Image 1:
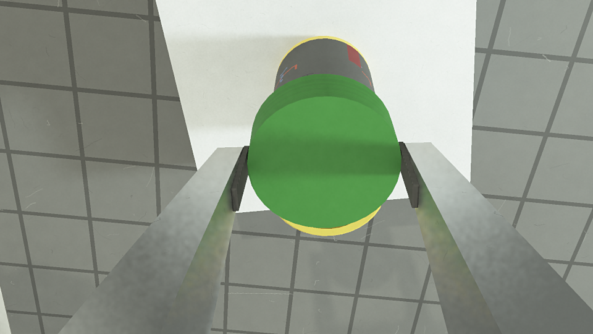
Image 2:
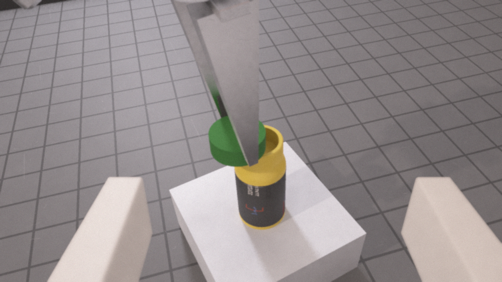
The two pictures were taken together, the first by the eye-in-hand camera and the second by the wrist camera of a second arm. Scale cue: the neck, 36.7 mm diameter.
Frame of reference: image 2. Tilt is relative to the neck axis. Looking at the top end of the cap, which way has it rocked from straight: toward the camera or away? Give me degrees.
Away from the camera, 2°

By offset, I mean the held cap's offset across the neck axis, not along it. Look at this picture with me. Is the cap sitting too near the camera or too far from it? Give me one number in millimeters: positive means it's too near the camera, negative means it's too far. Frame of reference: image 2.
+7 mm

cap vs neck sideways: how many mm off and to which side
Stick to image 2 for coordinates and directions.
16 mm, left

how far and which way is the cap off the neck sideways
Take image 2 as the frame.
16 mm left

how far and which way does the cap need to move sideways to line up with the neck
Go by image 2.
16 mm right
